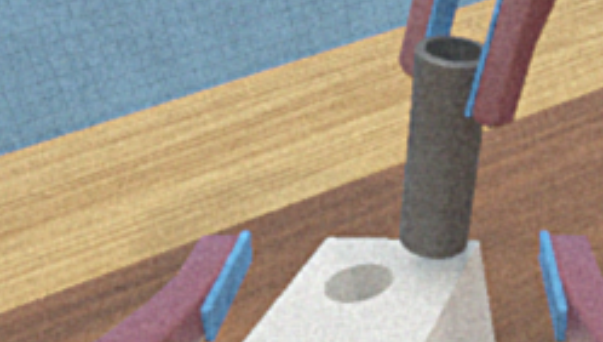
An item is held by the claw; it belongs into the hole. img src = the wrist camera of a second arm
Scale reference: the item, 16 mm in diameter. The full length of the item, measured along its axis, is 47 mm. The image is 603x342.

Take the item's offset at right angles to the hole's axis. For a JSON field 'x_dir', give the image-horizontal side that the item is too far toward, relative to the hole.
right

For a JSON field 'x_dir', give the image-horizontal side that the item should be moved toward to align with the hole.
left

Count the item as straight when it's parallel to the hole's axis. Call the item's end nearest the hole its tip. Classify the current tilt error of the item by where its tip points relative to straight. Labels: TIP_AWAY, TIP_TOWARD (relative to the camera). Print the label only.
TIP_AWAY

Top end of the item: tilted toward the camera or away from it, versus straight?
Toward

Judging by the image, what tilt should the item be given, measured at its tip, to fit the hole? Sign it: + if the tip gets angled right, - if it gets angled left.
14°

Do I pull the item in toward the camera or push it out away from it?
Pull it in toward the camera, 2.0 mm.

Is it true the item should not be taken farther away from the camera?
Yes

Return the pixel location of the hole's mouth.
(358, 282)

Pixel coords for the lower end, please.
(433, 239)

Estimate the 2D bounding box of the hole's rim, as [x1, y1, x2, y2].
[322, 263, 394, 303]

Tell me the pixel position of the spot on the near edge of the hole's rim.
(361, 301)

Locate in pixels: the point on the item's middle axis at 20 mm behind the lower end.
(441, 163)

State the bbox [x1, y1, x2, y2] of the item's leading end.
[399, 220, 467, 259]

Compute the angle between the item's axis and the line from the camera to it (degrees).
56°

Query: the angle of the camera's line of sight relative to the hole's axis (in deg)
60°

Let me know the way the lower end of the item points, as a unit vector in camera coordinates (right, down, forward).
[-0.10, 0.83, 0.55]

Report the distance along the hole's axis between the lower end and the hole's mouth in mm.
6.0 mm

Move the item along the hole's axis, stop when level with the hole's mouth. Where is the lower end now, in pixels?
(437, 261)

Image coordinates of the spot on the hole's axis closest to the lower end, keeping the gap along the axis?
(353, 260)
